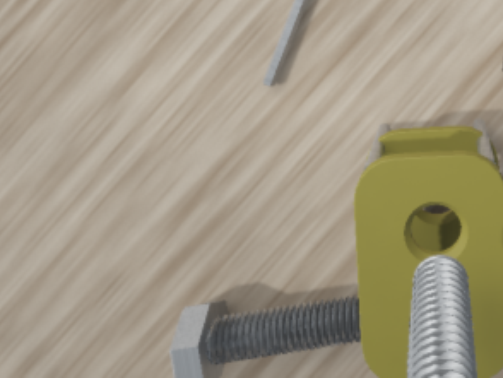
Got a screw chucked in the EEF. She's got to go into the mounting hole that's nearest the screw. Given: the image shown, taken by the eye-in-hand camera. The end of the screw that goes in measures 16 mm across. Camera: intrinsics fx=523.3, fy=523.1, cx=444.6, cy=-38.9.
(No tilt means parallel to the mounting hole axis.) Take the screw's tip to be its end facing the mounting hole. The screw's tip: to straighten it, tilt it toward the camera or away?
Away, by 4°.

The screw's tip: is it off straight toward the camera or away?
Toward, by 4°.

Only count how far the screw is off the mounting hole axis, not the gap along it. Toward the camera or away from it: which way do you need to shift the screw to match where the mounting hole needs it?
Toward

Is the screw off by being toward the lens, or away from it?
Away from the lens, 2.2 mm.

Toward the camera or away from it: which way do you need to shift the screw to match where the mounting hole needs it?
Toward

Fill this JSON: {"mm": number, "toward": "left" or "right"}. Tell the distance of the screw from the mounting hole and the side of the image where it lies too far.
{"mm": 1.5, "toward": "right"}
